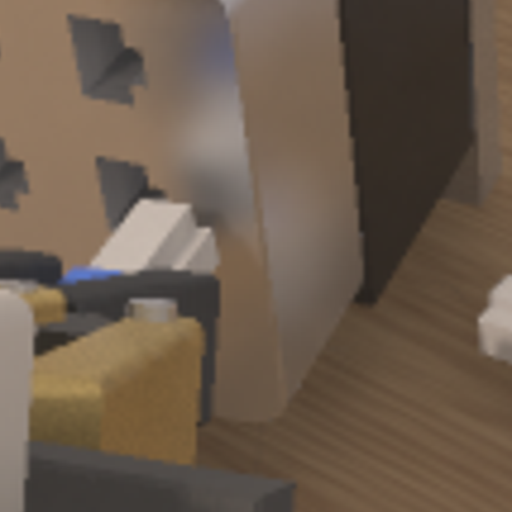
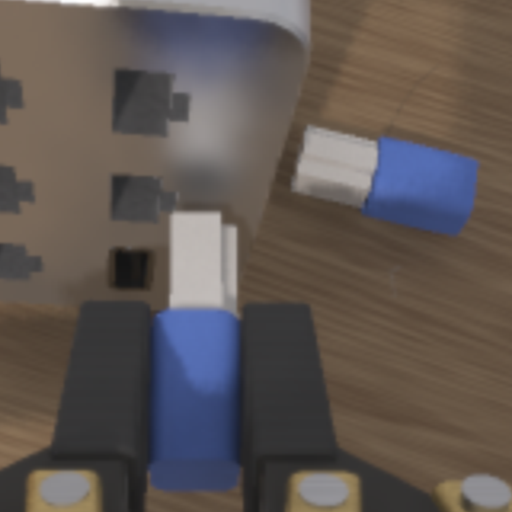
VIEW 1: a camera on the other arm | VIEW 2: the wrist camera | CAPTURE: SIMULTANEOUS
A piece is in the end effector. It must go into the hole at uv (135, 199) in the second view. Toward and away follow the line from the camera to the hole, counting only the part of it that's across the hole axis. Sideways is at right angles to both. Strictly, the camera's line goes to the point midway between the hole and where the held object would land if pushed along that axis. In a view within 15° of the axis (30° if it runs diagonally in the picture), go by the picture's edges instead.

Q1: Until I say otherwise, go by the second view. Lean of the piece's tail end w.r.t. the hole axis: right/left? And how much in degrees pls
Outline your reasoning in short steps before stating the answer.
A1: Tip at (196, 234)
30 mm back along its center line: (194, 438)
If it were straight, that would be at (192, 439)
The difference has a component of 2.5 px right
At about 7.82 px/mm, that's 2.5 / 7.82 = 0.3 mm
Its tail end leans asin(0.3 / 30) = 1° that way, so its tip points left
So: 1 degree right
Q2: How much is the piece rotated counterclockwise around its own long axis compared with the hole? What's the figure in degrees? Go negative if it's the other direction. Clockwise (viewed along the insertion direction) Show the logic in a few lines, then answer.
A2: Across its tip, its midline runs from (165, 233) to (228, 234)
Matched to the hole, that would run from (165, 232) to (227, 236)
So it's rolled about 5° counterclockwise
So: +5
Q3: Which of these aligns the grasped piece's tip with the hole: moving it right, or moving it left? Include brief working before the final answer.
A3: Tip at (196, 234), hole at (135, 199)
Gap along the axis ≈ 4.2 mm
Pushed straight in, it lands at (197, 208)
Its miss has a component of 61.6 px right
Scale that way ≈ 7.14 px/mm
Offset = 61.6 / 7.14 = 8.6 mm
So: Left
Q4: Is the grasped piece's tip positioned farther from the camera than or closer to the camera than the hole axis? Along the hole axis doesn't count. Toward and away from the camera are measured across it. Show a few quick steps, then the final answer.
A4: The second view: tip at (196, 234), hole at (135, 199)
The first view: tip at (176, 238), hole at (126, 198)
Let g be the gap along the axis, d the offset away from the second view's camera, and s the offset to the right in the second view
s ≈ 8.6 mm
In the second view it looks 4.2 mm out along the axis: 0.85 g + 0.53 d - 0.02 s = 4.2
In the first view it looks 7.7 mm across the axis (right is positive): 0.62 d + 0.78 s = 7.7
Solving: g = 4.1 mm, d = 1.6 mm
So: Farther
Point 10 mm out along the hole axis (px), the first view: (88, 247)
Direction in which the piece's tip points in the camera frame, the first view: [0.32, -0.58, 0.75]
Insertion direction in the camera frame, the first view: [0.33, -0.59, 0.74]
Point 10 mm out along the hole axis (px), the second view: (132, 263)
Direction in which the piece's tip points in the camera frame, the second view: [0.00, -0.93, 0.38]
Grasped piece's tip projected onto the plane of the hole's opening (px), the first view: (191, 218)
